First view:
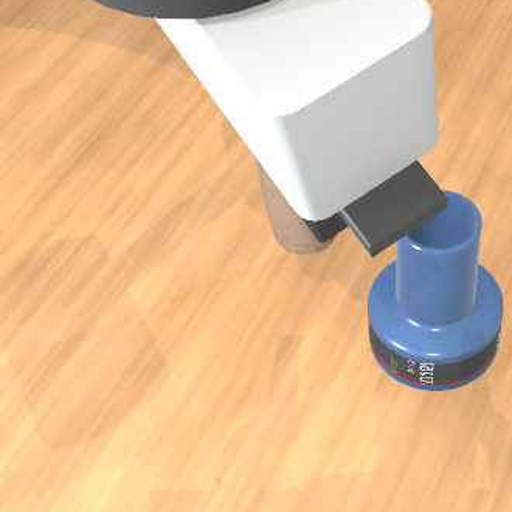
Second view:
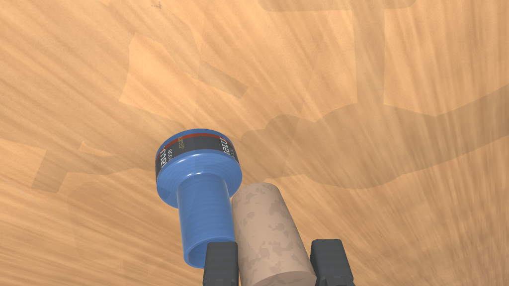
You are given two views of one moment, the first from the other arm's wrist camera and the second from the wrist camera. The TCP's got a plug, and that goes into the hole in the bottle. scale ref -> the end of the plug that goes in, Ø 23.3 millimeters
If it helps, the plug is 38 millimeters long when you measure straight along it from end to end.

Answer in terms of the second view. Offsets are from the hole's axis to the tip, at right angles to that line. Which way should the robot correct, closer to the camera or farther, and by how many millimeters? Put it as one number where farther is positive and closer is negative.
+36.0 mm

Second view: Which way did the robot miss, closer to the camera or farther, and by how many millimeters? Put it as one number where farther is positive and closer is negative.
-36.0 mm

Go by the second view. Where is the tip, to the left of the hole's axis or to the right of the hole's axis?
Right

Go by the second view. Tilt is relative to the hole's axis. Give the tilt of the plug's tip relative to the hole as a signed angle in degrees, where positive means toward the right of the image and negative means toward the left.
+2.2°

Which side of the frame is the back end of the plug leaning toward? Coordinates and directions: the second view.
Left
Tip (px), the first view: [305, 229]
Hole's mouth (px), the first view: [439, 220]
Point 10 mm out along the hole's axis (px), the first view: [439, 199]
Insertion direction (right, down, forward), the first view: [0.00, 0.67, 0.74]
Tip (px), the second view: [256, 199]
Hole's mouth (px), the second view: [213, 253]
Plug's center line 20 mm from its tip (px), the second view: [267, 242]
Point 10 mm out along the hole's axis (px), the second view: [216, 273]
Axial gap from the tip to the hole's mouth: 1.9 mm
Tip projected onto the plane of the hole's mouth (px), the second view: [254, 195]
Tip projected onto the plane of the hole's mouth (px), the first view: [306, 233]
